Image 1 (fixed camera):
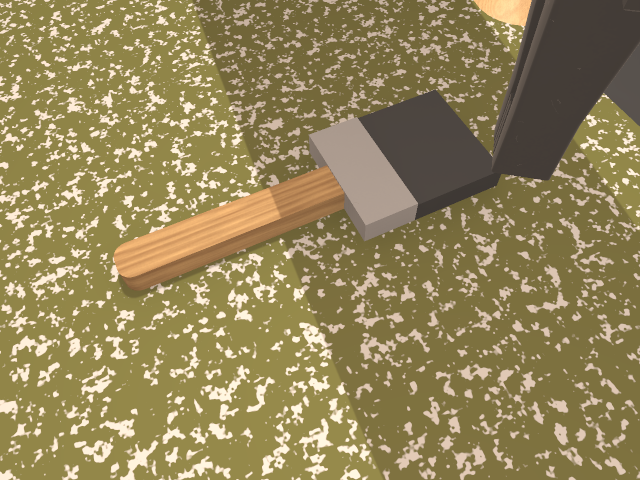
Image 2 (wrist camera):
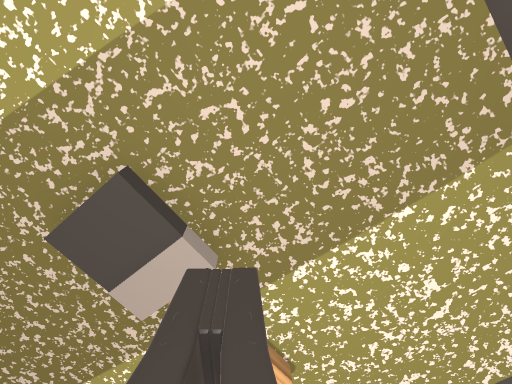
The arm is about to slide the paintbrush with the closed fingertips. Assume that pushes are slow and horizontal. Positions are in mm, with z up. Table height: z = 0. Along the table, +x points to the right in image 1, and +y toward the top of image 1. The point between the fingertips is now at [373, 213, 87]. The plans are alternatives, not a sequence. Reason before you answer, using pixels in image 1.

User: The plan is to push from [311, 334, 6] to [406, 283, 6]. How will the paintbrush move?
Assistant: Center of mass: [345, 182]
Path: [318, 80] to [515, 151]
Looking along the push, its line passes 54 mm left of the center of mass.
Pushing on the left turns it clockwise.
Answer: It slides, and turns clockwise by about 25° (seen from above).

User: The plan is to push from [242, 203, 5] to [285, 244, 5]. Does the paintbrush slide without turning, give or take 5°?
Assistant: Center of mass: [345, 182]
Path: [151, 307] to [261, 224]
Looking along the push, its line passes 10 mm left of the center of mass.
Pushing on the left turns it clockwise.
Answer: No

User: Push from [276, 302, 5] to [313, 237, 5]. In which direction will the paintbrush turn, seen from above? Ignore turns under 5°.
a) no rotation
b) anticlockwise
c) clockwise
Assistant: Center of mass: [345, 182]
Path: [249, 129] to [322, 236]
Looking along the push, its line passes 24 mm right of the center of mass.
Pushing on the right turns it counterclockwise.
Answer: b

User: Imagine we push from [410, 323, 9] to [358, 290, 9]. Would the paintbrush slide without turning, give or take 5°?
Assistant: Center of mass: [345, 182]
Path: [511, 88] to [414, 139]
Looking along the push, its line passes 2 mm right of the center of mass.
That leaves almost no lever to turn it.
Answer: Yes

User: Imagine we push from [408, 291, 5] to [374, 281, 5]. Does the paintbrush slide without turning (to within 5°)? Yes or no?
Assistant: Center of mass: [345, 182]
Path: [516, 140] to [449, 157]
Looking along the push, its line passes 1 mm right of the center of mass.
That leaves almost no lever to turn it.
Answer: Yes

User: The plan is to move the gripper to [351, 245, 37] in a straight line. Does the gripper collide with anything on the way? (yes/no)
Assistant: Path of the gripper's tip: [521, 152] to [416, 175]
Height above the table: 87 mm to 37 mm
Nothing is in the way.
Answer: no
